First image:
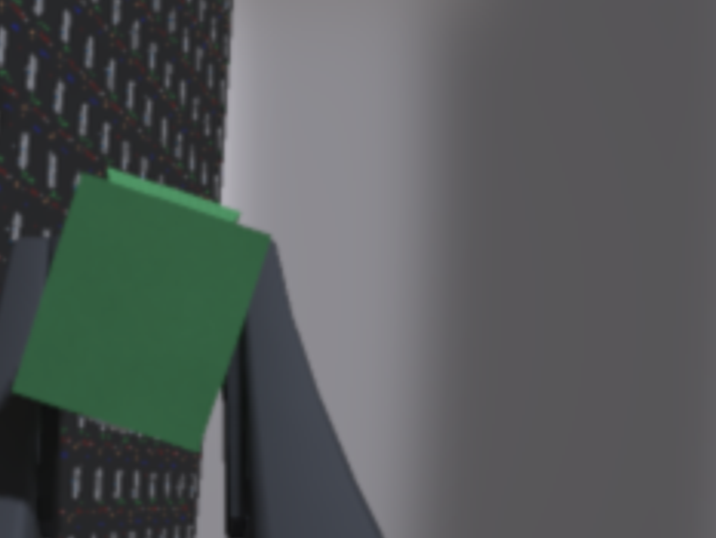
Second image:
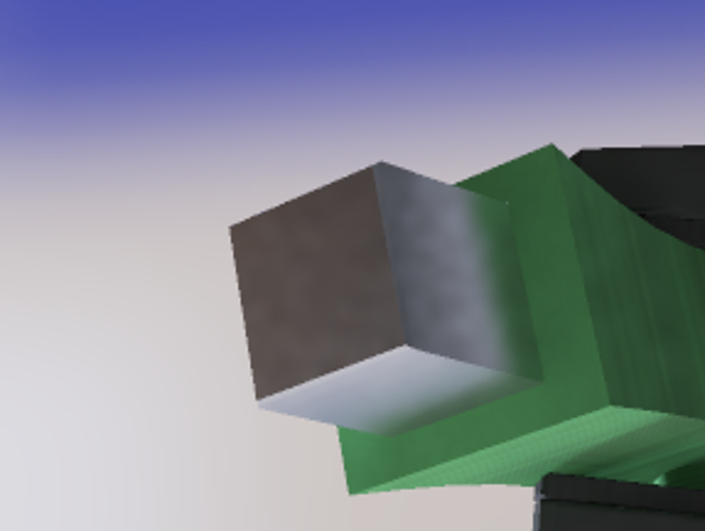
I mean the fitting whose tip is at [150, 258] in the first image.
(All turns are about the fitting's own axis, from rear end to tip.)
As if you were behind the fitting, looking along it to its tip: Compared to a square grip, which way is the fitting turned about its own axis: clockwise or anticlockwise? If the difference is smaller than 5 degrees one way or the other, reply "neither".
Clockwise
